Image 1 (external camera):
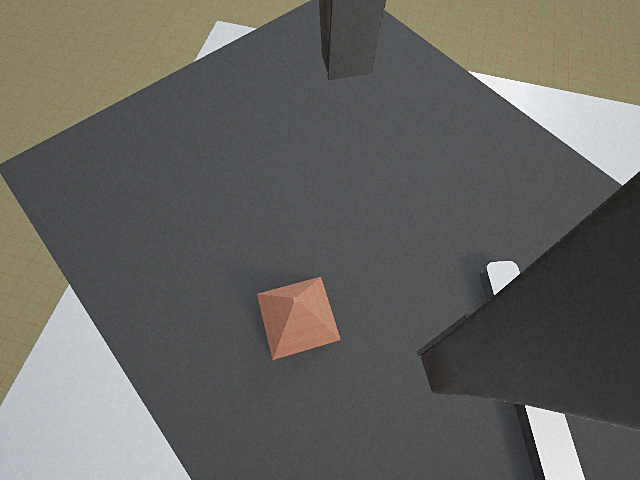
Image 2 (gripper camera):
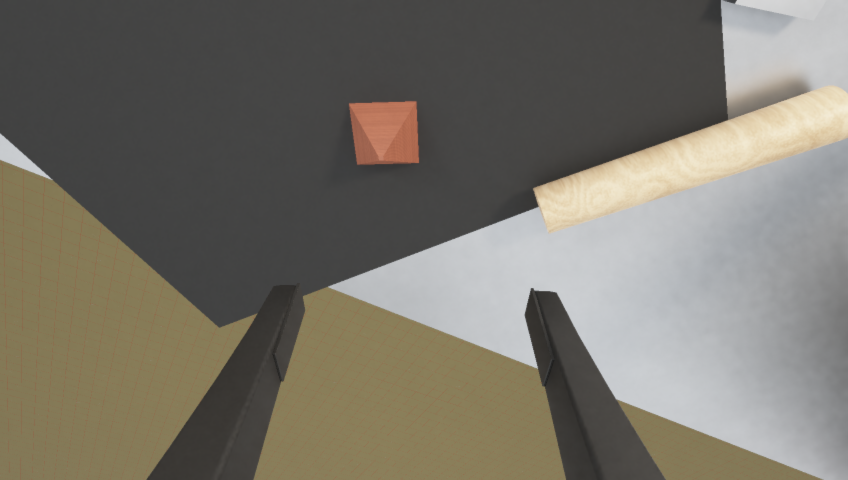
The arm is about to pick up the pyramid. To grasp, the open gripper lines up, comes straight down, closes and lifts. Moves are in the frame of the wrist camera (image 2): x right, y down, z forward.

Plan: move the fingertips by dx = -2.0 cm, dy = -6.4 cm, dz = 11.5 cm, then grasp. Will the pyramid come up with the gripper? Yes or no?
No

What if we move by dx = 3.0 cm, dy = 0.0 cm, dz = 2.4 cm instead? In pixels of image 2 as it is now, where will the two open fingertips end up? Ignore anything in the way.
[404, 287] and [593, 292]

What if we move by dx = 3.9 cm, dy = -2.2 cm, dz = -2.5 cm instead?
[429, 223] and [705, 230]

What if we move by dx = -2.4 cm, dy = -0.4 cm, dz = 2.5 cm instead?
[256, 276] and [446, 280]

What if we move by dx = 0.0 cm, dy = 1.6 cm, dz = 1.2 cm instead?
[312, 339] and [519, 343]

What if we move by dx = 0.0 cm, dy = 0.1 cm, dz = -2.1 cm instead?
[280, 312] and [546, 318]

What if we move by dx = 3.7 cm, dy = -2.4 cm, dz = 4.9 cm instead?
[422, 224] and [586, 228]

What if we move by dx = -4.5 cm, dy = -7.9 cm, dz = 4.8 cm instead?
[227, 94] and [393, 99]

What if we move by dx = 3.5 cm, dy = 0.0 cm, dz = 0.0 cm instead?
[414, 296] and [638, 301]
